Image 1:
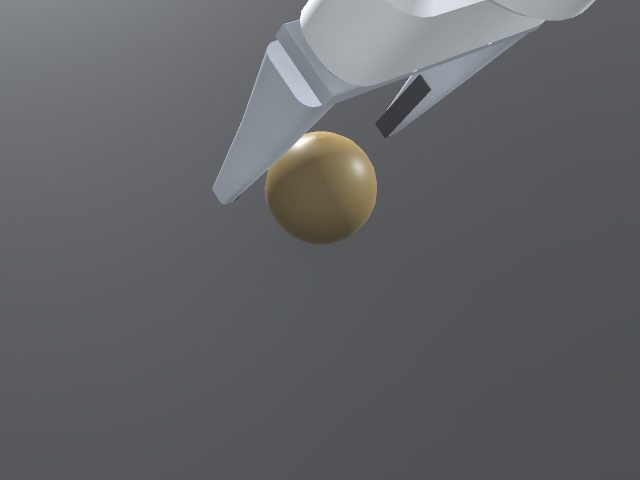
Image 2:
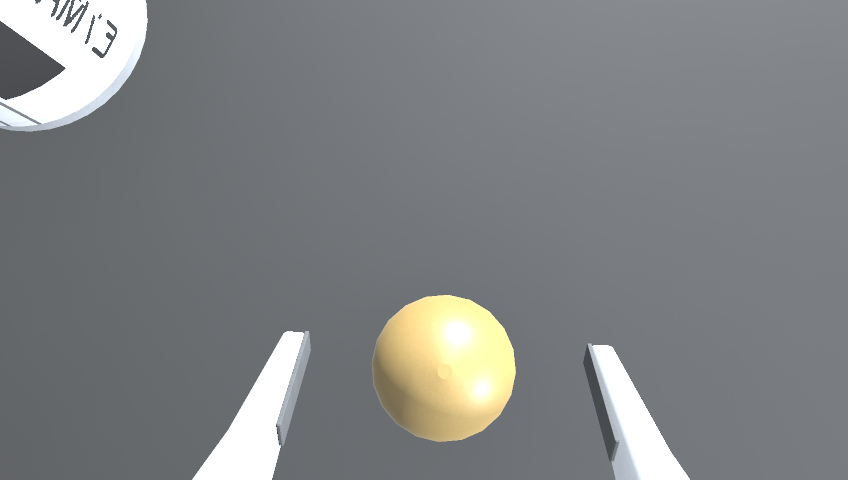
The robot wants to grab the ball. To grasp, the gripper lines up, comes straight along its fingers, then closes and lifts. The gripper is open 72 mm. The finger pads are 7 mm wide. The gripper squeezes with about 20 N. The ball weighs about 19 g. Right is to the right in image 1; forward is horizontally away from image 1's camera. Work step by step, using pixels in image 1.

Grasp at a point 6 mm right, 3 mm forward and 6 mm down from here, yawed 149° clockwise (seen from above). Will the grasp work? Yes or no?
Open fingertips: (300, 216) and (347, 133)
Their height above the table: 22 mm
Way in: clear.
The fingers overlap it by 17 mm from their tips.
Width at the pads: 38 mm
Once gripped, the pads press on it about 10° from head-on.
Weight: about 19 g
Center of mass: (321, 188)
The pads can hold that.
Answer: Yes
